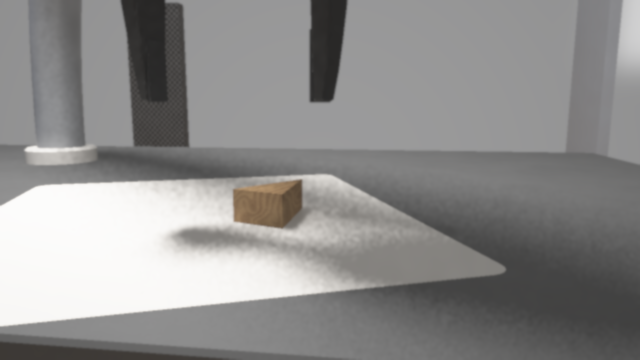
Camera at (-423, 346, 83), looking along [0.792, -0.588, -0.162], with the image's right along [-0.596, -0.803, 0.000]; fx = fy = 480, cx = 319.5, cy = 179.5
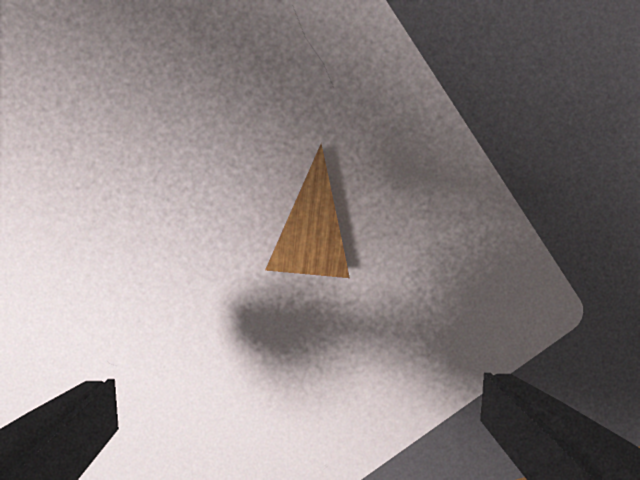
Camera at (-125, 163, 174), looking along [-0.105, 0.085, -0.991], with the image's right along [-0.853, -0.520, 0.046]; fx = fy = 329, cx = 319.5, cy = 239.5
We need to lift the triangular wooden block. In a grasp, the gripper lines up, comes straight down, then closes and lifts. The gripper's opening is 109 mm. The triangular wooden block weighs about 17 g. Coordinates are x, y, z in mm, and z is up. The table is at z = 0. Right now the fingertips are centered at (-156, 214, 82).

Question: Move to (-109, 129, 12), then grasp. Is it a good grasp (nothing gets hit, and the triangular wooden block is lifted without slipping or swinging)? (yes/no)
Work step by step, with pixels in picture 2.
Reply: Open fingertips: (194, 115) and (424, 119)
Their height above the table: 12 mm
Way in: clear.
Between the pads: nothing. They close 5 mm to the side of it.
Answer: no
